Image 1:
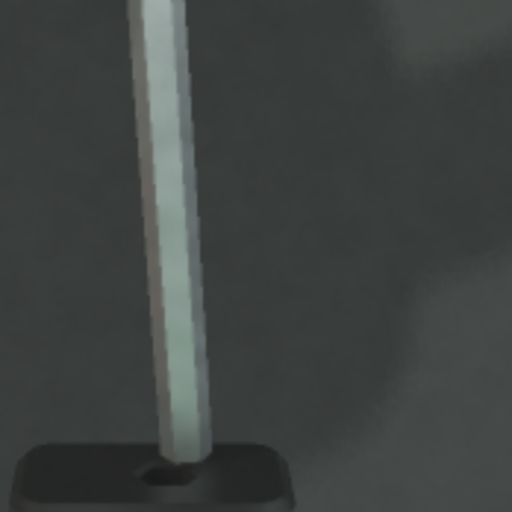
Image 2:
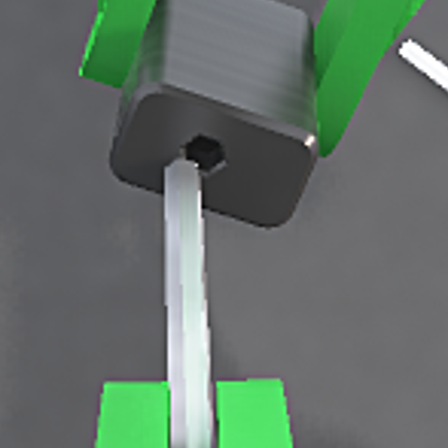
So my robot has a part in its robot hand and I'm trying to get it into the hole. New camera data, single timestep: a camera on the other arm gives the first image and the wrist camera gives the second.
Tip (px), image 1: [187, 456]
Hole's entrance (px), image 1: [167, 472]
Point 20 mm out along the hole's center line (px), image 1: [168, 208]
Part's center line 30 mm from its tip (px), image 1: [159, 55]
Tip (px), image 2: [182, 172]
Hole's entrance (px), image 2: [203, 155]
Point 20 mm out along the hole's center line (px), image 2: [194, 256]
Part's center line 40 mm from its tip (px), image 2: [190, 406]
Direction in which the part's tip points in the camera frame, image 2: [-0.03, -0.46, 0.89]
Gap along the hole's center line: 0.3 mm
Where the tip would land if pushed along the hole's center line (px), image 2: [182, 171]
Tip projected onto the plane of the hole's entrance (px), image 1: [186, 459]
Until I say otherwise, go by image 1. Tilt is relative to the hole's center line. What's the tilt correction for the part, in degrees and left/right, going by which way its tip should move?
4° left
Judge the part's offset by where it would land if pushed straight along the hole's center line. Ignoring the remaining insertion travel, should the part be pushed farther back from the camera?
No.
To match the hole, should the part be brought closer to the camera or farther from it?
Closer
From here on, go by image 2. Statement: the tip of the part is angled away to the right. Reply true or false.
false
